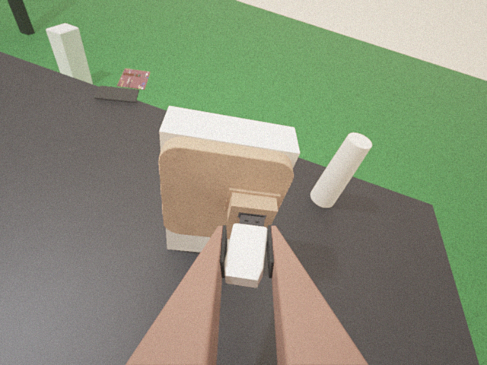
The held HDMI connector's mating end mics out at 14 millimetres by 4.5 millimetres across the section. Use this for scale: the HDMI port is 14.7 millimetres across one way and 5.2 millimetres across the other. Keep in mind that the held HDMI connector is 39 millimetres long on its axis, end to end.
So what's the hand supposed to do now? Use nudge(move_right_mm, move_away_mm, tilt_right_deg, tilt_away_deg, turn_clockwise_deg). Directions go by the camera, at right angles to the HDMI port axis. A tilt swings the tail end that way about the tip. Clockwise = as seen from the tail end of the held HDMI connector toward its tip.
nudge(-0.7, 3.4, 9, 4, 11)
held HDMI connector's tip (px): [252, 218]
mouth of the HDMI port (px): [251, 217]
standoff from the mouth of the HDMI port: 3.0 mm
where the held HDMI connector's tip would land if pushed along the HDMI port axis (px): [252, 214]
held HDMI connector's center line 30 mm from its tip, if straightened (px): [253, 267]
